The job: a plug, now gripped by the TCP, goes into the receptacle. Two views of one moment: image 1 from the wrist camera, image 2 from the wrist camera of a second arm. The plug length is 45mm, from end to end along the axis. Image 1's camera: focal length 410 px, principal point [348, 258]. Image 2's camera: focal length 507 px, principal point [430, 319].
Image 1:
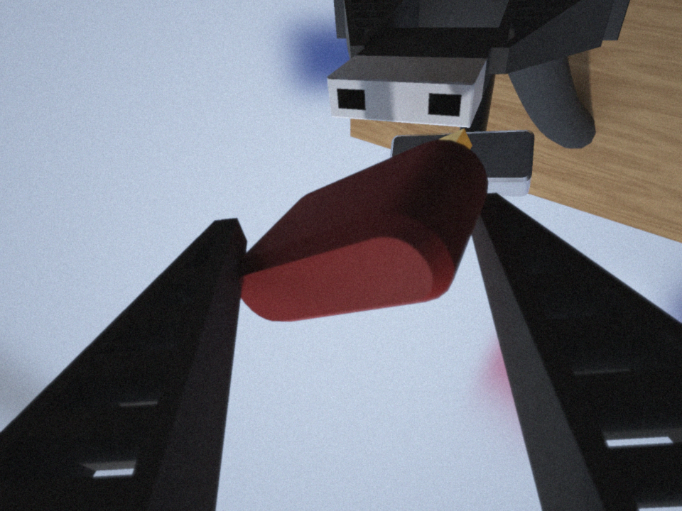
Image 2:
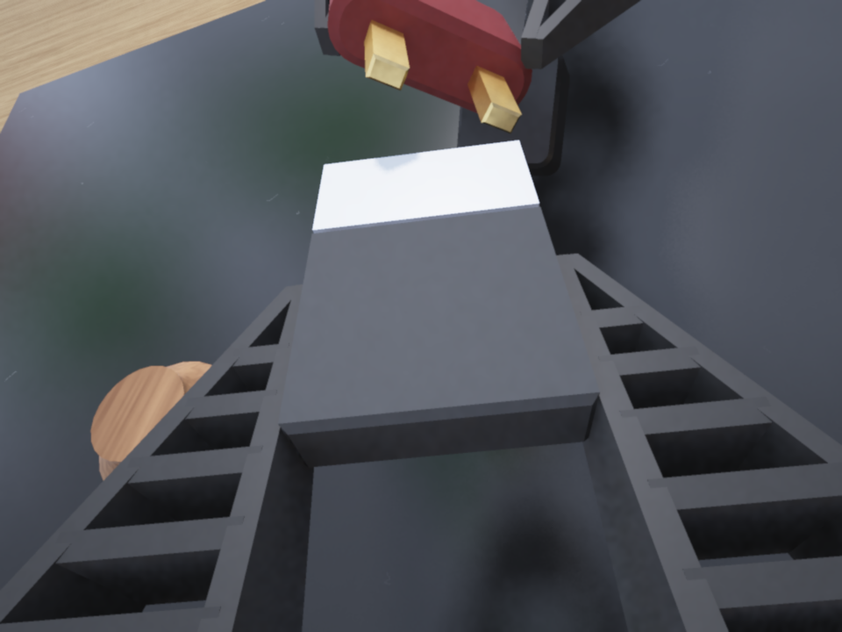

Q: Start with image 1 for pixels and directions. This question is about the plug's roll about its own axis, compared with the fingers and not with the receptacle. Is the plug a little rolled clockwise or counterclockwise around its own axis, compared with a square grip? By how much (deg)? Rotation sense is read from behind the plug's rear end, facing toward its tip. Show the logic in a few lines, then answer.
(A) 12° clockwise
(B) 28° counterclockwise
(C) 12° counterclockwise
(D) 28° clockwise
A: Across its tip, its midline runs from [406, 152] to [414, 167]
Square in the fingers, that would run from [410, 151] to [411, 167]
So it's rolled about 28° counterclockwise
Final answer: B
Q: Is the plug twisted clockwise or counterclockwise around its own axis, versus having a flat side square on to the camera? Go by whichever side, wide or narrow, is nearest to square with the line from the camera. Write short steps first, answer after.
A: Across its tip, its midline runs from [406, 152] to [414, 167]
Square to the camera, that would run from [403, 154] to [417, 165]
So it's rolled about 28° clockwise
Final answer: clockwise
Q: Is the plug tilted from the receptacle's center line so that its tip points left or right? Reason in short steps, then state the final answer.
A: Tip at [410, 159]
30 mm back along its center line: [357, 233]
If it were straight, that would be at [366, 236]
The difference has a component of 9.3 px left
At about 5.43 px/mm, that's 9.3 / 5.43 = 1.7 mm
Its rear end leans asin(1.7 / 30) = 3° that way, so its tip points right
Final answer: right
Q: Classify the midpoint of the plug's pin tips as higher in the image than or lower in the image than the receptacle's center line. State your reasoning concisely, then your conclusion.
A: Tip at [410, 159], receptacle at [395, 102]
Gap along the axis ≈ 7.0 mm
Pushed straight in, it lands at [418, 146]
Its miss has a component of 40.7 px down in the image
Scale that way ≈ 4.13 px/mm
Offset = 40.7 / 4.13 = 9.9 mm
Final answer: lower
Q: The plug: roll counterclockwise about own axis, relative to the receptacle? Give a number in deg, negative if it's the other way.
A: 30
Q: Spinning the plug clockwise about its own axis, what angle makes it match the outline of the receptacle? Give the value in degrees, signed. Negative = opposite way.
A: 30
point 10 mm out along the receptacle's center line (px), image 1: [382, 118]
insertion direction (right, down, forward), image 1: [0.37, -0.62, 0.69]
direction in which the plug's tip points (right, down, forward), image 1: [0.42, -0.60, 0.68]
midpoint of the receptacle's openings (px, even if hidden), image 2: [423, 175]
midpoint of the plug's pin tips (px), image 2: [447, 97]
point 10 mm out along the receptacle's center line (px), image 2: [422, 147]
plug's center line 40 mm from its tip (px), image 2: [425, 21]
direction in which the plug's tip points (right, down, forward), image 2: [0.10, 0.73, -0.68]
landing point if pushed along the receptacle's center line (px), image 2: [450, 116]
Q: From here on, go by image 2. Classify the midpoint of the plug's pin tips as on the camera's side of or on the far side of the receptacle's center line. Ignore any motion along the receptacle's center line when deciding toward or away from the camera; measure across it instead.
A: camera's side
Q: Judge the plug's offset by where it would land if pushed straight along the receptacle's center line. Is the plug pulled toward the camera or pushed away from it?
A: pulled
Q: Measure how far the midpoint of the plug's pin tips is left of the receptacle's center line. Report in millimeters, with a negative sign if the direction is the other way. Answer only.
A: -5.5
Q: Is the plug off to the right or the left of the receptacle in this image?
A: The right
